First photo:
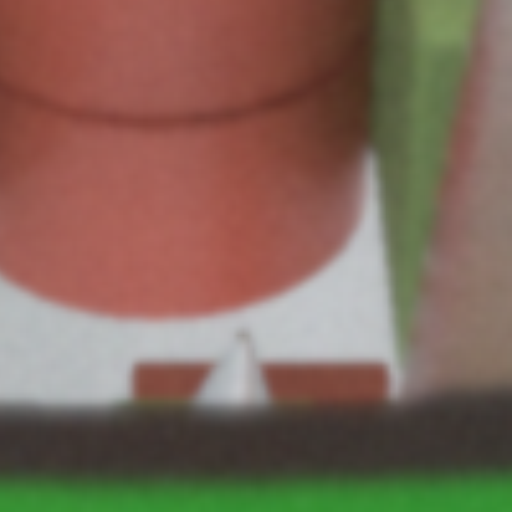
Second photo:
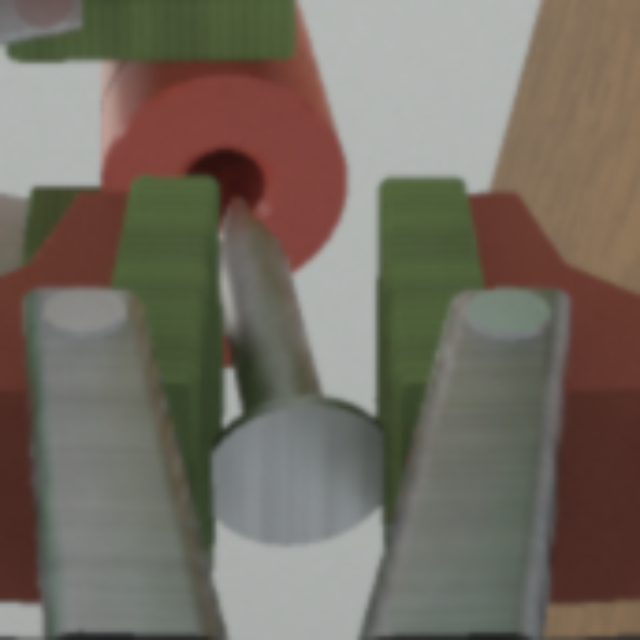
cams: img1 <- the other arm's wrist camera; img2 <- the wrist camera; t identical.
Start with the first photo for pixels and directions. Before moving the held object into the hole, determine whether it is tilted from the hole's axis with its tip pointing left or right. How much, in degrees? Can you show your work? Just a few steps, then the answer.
Tip at (243, 335)
10 mm back along its center line: (223, 461)
If it were straight, that would be at (240, 467)
The difference has a component of 17.0 px left
At about 18.83 px/mm, that's 17.0 / 18.83 = 0.9 mm
Its rear end leans asin(0.9 / 10) = 5° that way, so its tip points right
Final answer: right, 5 degrees
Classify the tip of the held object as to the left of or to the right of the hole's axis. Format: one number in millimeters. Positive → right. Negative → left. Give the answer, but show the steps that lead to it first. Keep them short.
Tip at (243, 335), hole at (157, 189)
Gap along the axis ≈ 10.1 mm
Pushed straight in, it lands at (246, 187)
Its miss has a component of 89.6 px right
Scale that way ≈ 20.59 px/mm
Offset = 89.6 / 20.59 = 4.4 mm
Final answer: 4.4
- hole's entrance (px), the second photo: (225, 190)
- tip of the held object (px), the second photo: (235, 201)
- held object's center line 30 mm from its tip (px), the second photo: (296, 461)
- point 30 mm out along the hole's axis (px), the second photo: (256, 395)
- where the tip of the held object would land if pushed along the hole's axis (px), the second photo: (226, 143)
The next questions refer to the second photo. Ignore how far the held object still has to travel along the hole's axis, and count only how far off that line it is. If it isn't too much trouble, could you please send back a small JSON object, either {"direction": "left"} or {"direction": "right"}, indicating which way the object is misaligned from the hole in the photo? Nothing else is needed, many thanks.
{"direction": "right"}
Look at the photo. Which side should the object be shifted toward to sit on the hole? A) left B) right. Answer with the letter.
A
